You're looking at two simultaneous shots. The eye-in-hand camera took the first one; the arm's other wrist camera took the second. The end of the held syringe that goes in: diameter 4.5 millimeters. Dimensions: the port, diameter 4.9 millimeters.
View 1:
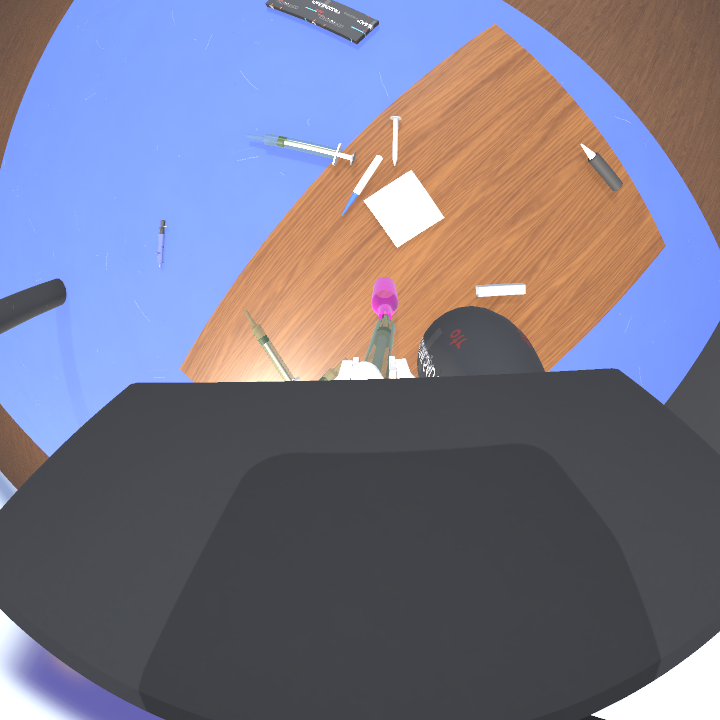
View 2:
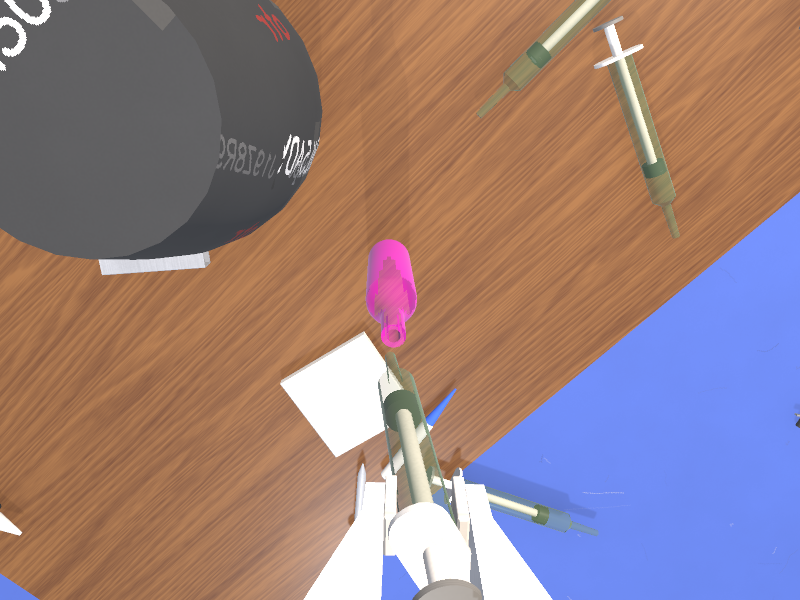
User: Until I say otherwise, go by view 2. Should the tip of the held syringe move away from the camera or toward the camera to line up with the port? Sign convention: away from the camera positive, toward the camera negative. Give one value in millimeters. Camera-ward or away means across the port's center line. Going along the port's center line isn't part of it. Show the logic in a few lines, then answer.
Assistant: View 2: tip at (390, 356), port at (393, 335)
View 1: tip at (387, 317), port at (385, 317)
Let g be the gap along the axis, d the offset away from view 2's camera, and s the offset to the right in view 2
s ≈ -1.6 mm
In view 2 it looks 6.8 mm out along the axis: 0.37 g + 0.93 d + 0.01 s = 6.8
In view 1 it looks 0.0 mm out along the axis: 0.28 g - 0.96 d + 0.06 s = 0.0
Solving: g = 10.8 mm, d = 3.0 mm
Final answer: -3.0

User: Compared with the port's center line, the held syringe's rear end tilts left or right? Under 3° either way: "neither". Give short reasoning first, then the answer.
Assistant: Tip at (390, 356)
50 mm back along its center line: (407, 434)
If it were straight, that would be at (393, 435)
The difference has a component of 14.1 px right
At about 3.88 px/mm, that's 14.1 / 3.88 = 3.6 mm
Its rear end leans asin(3.6 / 50) = 4° that way, so its tip points left
Final answer: Right

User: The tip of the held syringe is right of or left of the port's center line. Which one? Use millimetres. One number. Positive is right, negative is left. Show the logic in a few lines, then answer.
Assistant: Tip at (390, 356), port at (393, 335)
Gap along the axis ≈ 10.9 mm
Pushed straight in, it lands at (389, 344)
Its miss has a component of 4.5 px left
Scale that way ≈ 2.85 px/mm
Offset = 4.5 / 2.85 = 1.6 mm
Final answer: -1.6

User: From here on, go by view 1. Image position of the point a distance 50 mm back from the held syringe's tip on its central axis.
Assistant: (381, 346)

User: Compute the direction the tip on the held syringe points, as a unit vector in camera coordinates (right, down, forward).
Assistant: [0.14, -0.40, 0.90]

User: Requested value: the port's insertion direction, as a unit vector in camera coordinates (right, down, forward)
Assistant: [0.07, -0.40, 0.91]

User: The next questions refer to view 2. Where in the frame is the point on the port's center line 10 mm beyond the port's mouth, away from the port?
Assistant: (394, 347)

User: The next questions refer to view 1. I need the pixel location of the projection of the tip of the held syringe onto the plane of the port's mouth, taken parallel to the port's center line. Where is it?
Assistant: (387, 312)

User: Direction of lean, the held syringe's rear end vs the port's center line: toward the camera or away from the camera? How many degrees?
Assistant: 0°
